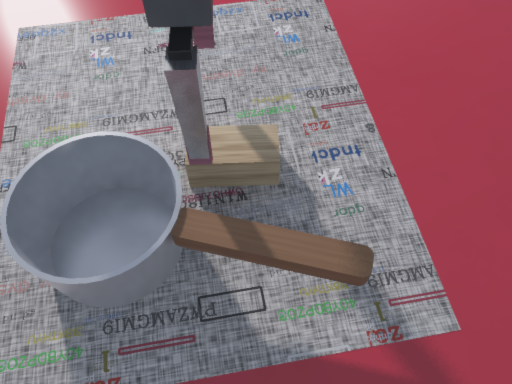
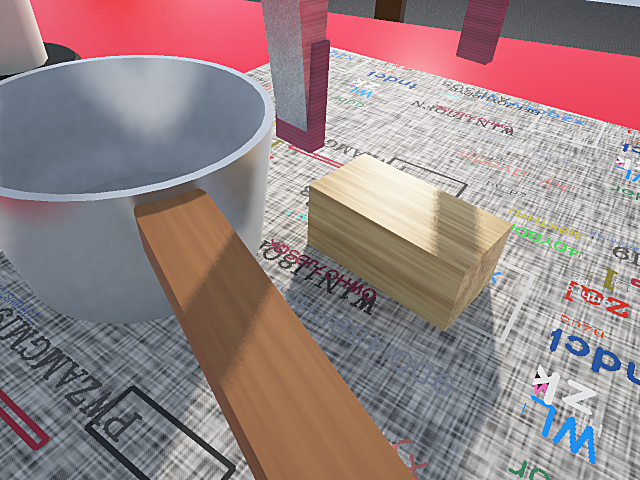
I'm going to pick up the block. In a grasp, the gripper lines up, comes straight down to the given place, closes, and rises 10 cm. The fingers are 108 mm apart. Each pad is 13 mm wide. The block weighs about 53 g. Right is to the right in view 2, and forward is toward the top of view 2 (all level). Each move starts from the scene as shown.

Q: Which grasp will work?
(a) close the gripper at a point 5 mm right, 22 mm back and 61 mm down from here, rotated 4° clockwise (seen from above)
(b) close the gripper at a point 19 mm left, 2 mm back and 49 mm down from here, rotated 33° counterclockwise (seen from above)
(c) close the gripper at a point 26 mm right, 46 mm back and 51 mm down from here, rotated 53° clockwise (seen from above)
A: (a)
